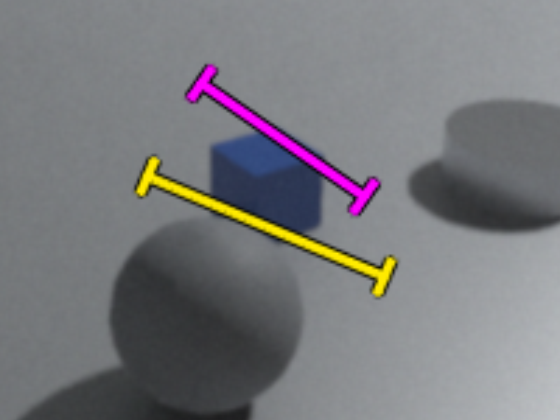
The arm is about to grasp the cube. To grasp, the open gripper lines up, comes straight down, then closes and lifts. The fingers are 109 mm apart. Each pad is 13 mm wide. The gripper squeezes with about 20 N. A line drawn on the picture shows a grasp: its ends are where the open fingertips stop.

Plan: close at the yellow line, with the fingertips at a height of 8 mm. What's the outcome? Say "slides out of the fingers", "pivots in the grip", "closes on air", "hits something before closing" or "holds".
holds
